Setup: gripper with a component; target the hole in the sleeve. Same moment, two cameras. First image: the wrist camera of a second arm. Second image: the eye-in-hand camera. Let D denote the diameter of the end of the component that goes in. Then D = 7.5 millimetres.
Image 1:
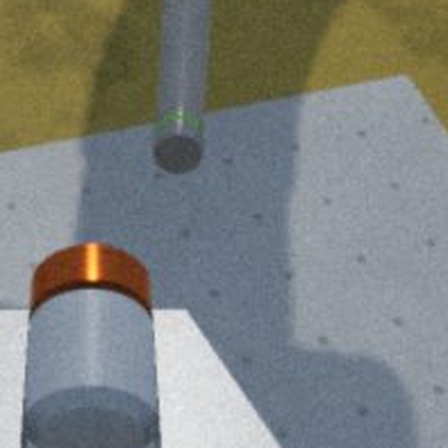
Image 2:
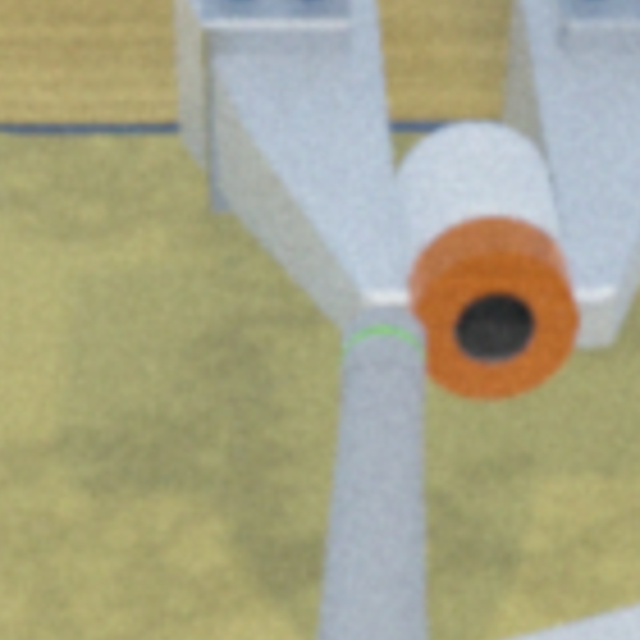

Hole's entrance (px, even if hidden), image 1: (90, 287)
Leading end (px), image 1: (178, 155)
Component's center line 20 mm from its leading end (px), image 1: (182, 75)
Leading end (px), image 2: (384, 339)
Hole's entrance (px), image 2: (494, 328)
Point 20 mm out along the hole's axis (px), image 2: (517, 450)
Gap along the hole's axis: 17.0 mm
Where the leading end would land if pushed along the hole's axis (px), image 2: (371, 237)
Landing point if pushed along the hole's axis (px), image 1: (185, 235)
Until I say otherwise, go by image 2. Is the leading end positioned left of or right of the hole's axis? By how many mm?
10.6 mm left
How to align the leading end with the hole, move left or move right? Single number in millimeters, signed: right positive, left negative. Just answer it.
10.6
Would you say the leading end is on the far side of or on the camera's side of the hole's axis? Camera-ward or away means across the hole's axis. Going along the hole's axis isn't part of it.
Camera's side
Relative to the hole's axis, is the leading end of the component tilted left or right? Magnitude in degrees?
5 degrees right
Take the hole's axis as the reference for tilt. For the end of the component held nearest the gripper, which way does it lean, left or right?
left
